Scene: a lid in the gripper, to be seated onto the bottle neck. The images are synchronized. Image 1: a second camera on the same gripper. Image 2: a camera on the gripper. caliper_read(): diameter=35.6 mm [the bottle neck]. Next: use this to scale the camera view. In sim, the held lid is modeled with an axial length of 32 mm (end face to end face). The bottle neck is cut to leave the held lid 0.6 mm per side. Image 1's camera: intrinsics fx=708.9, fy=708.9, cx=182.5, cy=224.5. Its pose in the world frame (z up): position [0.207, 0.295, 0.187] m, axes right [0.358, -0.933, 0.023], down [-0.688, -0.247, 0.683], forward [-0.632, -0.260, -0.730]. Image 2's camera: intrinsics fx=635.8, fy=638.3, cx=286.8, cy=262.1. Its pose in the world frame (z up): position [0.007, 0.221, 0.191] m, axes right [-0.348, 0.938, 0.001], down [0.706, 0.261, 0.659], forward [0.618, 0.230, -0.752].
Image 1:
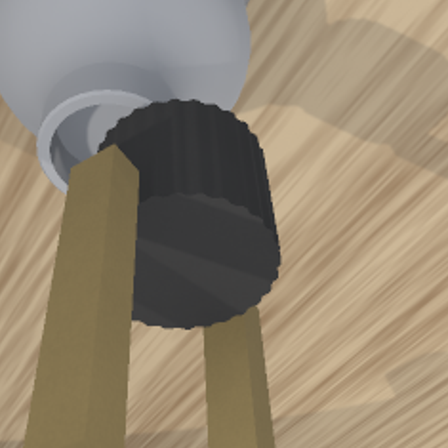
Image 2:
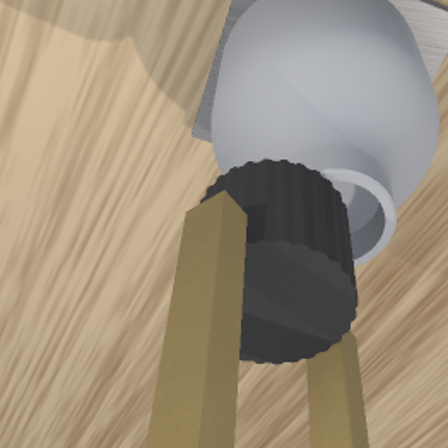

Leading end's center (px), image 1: [179, 170]
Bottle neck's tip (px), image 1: [111, 155]
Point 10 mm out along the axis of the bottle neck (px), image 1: [109, 182]
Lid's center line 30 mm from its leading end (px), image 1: [182, 260]
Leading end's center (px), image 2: [272, 223]
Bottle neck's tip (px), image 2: [332, 224]
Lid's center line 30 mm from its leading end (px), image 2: [270, 302]
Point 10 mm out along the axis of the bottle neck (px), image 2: [334, 248]
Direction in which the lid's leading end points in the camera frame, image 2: [0.00, -0.66, 0.75]
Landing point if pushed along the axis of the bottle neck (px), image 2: [273, 217]
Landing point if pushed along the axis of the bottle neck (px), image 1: [179, 163]
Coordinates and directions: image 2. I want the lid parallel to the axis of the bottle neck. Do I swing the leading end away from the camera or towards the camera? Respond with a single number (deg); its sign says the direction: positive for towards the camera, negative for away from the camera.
0
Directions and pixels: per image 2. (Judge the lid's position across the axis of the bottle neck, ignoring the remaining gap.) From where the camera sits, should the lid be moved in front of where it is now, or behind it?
behind
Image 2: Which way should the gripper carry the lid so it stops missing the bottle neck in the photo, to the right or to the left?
It should carry it to the right.
